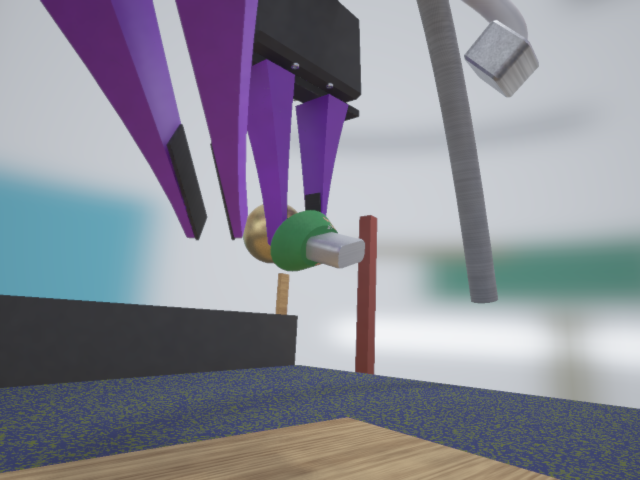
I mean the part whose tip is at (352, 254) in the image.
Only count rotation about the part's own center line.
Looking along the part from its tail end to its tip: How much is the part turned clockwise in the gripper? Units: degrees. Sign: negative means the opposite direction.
+12
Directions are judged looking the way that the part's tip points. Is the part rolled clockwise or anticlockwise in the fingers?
Clockwise
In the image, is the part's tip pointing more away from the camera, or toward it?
Toward
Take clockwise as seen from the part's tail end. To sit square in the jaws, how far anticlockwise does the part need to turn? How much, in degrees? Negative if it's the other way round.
+12
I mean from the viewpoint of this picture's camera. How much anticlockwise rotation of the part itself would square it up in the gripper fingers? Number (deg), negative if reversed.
-12
